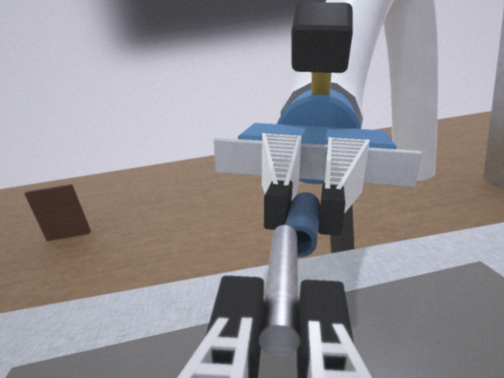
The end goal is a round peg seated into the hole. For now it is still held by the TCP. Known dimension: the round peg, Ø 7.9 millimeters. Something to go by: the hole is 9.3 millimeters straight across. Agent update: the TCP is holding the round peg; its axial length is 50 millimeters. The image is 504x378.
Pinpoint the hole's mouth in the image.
[299, 242]
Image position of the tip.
[284, 236]
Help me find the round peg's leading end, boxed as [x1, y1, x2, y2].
[272, 225, 296, 247]
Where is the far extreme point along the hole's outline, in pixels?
[296, 253]
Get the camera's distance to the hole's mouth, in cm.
12.3 cm
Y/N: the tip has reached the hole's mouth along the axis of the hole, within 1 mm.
No
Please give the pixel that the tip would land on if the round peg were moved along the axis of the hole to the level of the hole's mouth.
[287, 225]
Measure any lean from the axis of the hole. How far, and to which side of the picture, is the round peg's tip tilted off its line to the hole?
5.3° to the left
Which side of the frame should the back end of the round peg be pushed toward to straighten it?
Left
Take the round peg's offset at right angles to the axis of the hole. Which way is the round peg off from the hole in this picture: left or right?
left
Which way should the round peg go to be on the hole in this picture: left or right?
right
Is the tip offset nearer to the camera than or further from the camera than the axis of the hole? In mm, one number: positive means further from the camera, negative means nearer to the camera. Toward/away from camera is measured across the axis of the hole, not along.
-6
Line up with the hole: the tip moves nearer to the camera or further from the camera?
Further
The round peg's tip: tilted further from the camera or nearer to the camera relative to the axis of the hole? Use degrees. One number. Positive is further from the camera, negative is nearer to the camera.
4.4
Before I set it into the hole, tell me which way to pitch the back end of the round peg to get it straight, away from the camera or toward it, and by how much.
Away from the camera by 4.4°
